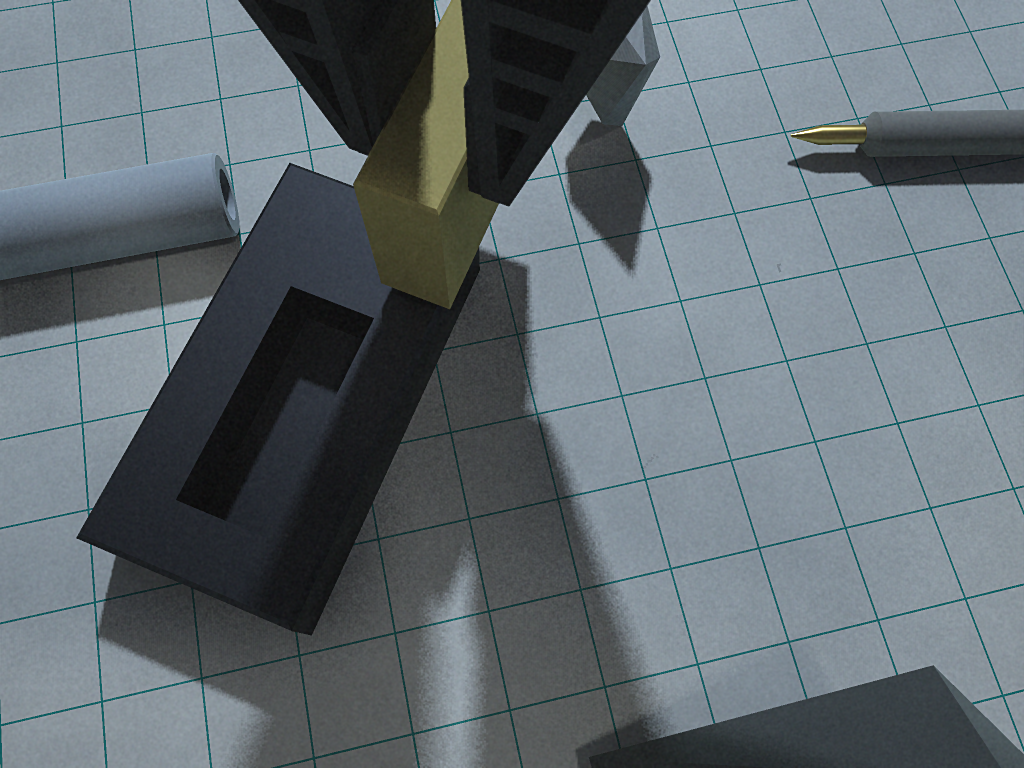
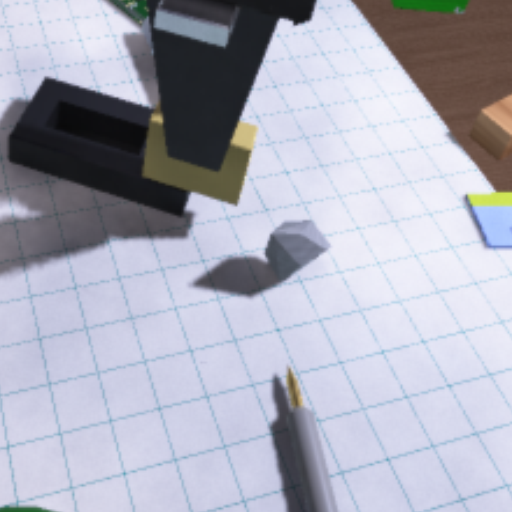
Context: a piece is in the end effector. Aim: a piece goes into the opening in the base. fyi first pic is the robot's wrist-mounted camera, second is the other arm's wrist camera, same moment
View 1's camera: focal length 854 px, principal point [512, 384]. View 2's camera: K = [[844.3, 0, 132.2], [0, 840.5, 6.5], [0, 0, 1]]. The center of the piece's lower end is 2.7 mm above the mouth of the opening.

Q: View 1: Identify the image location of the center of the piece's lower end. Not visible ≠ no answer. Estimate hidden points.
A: [458, 208]
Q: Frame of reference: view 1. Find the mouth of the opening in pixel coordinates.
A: [278, 405]
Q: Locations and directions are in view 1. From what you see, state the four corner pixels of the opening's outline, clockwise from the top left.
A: [290, 285], [374, 318], [265, 537], [175, 499]
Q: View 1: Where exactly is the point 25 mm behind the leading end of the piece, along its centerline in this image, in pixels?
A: [451, 114]
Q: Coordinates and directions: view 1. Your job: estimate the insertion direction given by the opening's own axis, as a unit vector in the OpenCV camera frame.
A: [-0.02, 0.32, 0.95]
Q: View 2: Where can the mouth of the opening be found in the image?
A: [97, 127]
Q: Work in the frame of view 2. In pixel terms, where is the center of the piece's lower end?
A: [193, 179]
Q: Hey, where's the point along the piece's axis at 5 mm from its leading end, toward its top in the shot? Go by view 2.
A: [195, 170]
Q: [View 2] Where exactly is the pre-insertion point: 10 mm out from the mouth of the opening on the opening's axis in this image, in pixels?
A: [99, 108]
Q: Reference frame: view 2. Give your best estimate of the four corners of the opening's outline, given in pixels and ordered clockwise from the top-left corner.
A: [59, 100], [151, 127], [138, 155], [44, 126]
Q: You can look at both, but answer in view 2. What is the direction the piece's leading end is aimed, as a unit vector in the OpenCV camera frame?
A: [-0.08, 0.77, 0.63]
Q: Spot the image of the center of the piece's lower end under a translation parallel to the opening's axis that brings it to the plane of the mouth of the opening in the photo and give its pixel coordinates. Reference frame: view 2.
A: [192, 184]
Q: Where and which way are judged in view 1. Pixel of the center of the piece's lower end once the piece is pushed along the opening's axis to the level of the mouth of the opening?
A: [459, 216]
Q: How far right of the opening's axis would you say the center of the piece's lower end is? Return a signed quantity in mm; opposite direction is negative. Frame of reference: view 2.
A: 37.5
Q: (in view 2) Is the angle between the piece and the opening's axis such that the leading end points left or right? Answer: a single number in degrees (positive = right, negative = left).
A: 0
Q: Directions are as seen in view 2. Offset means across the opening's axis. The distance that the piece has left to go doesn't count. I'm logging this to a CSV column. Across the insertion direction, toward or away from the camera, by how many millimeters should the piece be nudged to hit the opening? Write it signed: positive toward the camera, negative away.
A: -21.4
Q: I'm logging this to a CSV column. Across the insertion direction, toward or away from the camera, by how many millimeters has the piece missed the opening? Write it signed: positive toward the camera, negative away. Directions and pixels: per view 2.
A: 21.4
